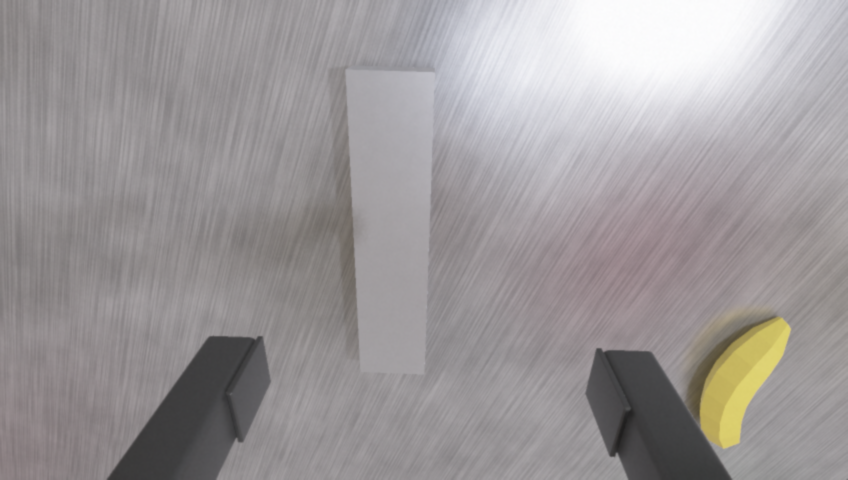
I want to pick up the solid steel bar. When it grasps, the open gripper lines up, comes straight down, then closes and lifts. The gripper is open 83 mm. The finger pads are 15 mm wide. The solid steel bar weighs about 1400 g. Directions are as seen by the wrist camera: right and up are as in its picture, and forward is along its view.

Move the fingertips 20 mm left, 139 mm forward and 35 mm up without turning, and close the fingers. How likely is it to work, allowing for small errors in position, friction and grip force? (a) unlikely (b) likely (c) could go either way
a

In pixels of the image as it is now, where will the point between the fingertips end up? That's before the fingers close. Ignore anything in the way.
[390, 235]

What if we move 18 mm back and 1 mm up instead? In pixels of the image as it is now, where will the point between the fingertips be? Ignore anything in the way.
[428, 381]

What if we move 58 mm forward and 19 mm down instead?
[426, 371]
